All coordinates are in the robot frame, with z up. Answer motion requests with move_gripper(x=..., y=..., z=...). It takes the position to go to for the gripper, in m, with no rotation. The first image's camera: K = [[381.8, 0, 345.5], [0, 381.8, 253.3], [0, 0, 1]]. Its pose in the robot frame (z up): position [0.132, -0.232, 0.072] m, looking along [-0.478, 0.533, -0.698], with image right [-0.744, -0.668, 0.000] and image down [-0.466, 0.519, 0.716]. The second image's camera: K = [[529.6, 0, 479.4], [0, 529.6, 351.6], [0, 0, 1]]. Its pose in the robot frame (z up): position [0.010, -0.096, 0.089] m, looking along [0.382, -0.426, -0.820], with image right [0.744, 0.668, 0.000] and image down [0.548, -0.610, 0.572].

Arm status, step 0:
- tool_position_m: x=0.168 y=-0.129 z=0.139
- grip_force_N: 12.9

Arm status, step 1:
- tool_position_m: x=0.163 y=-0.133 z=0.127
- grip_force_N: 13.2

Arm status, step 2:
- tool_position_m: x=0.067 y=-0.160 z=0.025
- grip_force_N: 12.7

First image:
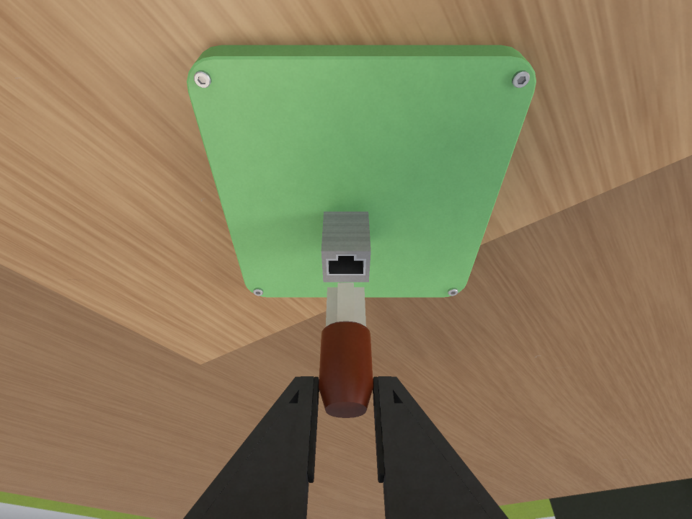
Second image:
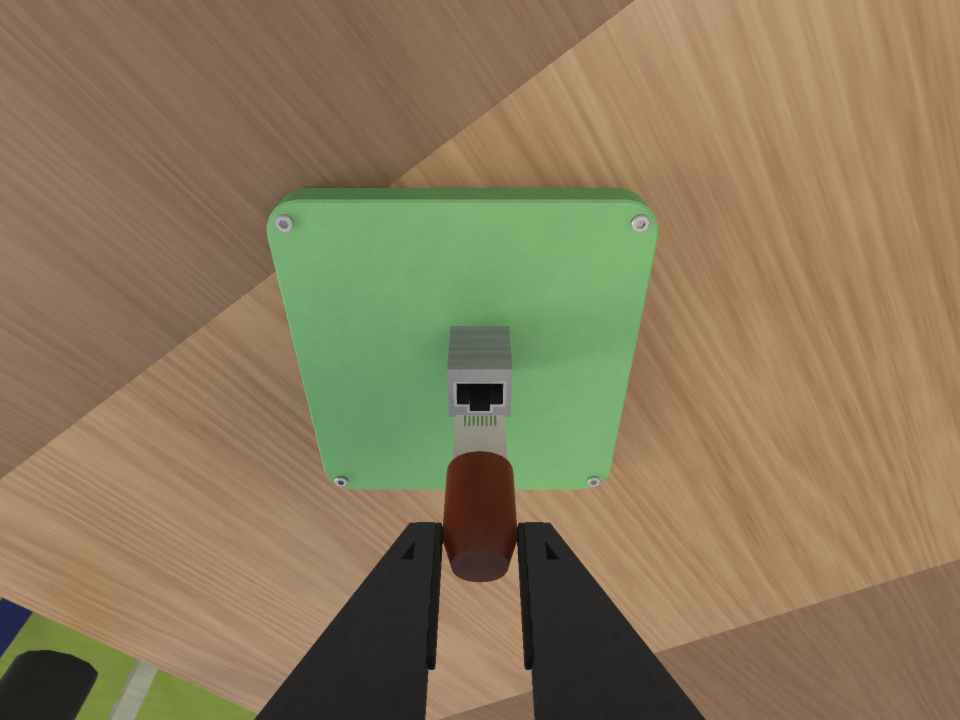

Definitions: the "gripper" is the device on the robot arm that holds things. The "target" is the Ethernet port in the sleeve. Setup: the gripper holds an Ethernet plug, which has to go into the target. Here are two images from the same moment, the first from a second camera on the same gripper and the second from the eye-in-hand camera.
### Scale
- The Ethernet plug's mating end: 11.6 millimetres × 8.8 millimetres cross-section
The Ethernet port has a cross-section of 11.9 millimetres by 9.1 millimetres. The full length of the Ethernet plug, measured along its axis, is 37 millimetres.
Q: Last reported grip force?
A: 12.7 N

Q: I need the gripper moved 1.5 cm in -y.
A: move_gripper(x=0.067, y=-0.175, z=0.025)

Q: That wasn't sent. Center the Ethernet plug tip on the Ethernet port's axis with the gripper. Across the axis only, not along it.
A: move_gripper(x=0.067, y=-0.160, z=0.025)
